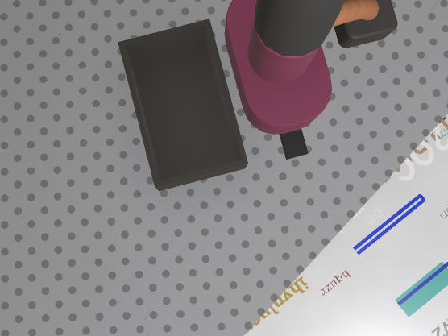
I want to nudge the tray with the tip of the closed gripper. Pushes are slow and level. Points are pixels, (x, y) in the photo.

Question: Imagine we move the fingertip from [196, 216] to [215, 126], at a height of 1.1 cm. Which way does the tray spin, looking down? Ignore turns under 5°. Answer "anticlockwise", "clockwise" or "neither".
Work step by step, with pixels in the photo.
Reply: In the photo, it goes mostly up.
The center of mass is at [183, 108].
The push's line passes right of the center of mass.
Pushing up, right of the center of mass, turns it counterclockwise.
Answer: anticlockwise
